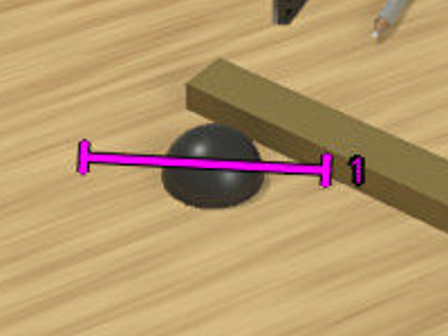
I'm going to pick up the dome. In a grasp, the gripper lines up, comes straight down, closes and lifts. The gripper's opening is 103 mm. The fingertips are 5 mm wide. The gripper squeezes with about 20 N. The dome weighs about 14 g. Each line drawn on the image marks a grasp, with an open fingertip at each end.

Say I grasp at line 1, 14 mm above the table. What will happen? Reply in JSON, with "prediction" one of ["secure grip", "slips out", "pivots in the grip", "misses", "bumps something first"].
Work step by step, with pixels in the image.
Open fingertips: (83, 157) and (326, 170)
Way in: clear.
The fingers overlap it by 8 mm from their tips.
They meet a corner or a slope.
That's too steep for friction to hold.
Answer: {"prediction": "slips out"}
